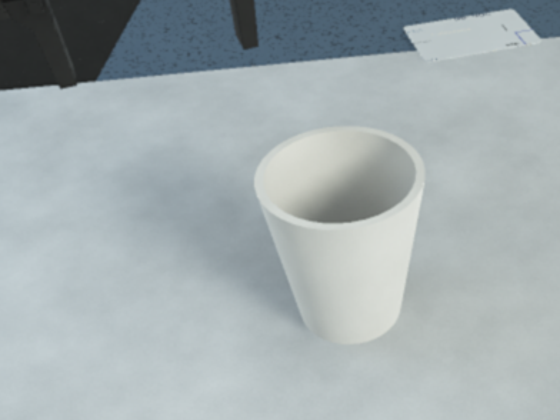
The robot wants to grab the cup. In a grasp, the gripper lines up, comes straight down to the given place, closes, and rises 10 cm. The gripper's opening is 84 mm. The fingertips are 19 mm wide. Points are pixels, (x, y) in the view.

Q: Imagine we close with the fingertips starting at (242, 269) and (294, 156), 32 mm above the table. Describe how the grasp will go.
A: A finger catches its edge, and pushes it aside.
